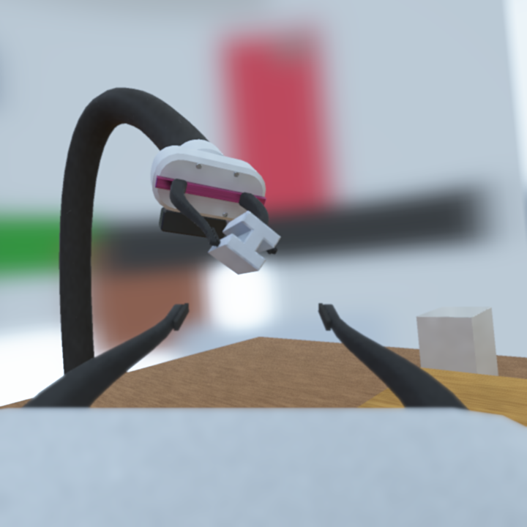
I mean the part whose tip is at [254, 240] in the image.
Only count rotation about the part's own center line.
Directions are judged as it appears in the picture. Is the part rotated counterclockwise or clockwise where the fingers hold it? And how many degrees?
30.2° clockwise
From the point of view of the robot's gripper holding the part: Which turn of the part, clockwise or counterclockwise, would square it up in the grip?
clockwise
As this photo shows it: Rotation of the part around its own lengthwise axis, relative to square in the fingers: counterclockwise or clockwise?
clockwise
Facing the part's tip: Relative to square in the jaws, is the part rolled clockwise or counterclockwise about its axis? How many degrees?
30.2° clockwise
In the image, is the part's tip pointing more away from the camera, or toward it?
toward
